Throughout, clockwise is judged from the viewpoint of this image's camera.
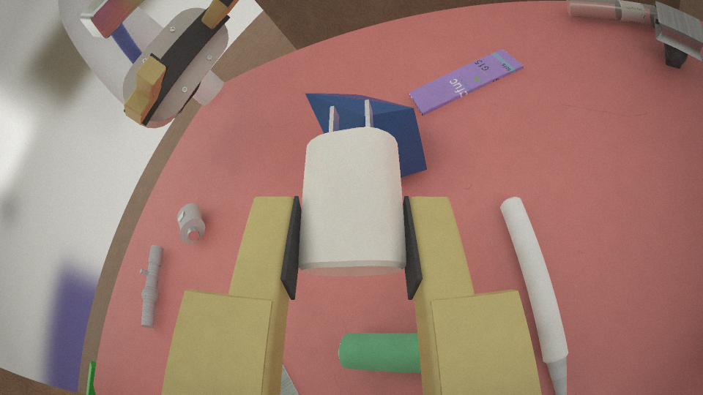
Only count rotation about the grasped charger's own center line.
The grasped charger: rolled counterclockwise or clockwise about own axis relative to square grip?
counterclockwise
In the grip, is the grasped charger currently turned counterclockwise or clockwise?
counterclockwise
